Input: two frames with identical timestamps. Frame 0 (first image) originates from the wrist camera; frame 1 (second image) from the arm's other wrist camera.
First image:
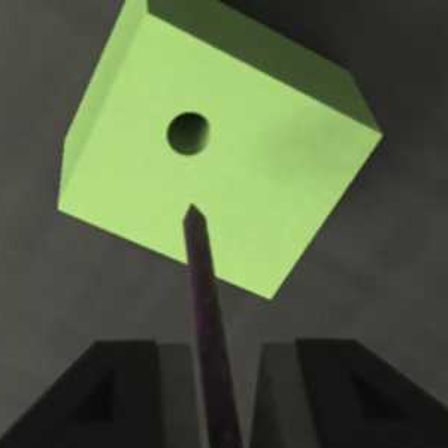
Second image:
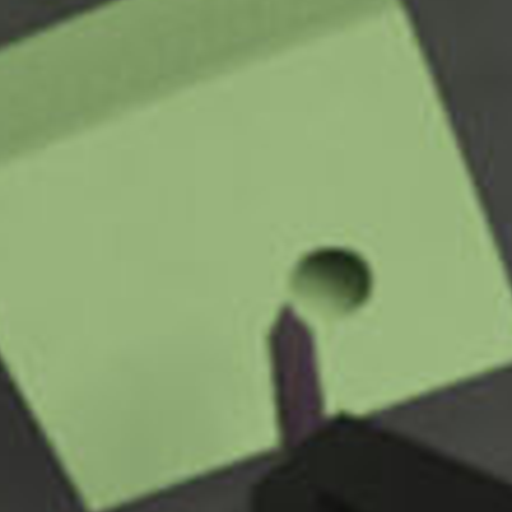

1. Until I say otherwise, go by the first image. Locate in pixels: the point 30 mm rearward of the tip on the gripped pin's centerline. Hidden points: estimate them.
(220, 404)
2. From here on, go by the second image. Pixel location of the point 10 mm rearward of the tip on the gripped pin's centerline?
(300, 411)
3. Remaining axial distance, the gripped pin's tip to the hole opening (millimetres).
7 mm
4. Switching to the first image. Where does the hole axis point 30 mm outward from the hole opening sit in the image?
(212, 299)
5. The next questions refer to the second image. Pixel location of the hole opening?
(331, 283)
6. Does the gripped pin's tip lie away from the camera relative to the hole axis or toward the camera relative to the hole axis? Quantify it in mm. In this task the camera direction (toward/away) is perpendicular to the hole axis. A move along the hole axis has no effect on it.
toward, 3 mm
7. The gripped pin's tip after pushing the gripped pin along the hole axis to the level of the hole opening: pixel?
(274, 239)
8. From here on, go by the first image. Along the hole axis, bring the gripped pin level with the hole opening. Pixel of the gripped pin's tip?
(187, 172)
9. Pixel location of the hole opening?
(189, 134)
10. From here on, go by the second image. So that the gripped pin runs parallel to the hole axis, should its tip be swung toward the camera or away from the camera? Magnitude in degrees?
0°
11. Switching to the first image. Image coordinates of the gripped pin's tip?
(192, 204)
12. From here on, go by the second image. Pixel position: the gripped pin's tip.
(285, 304)
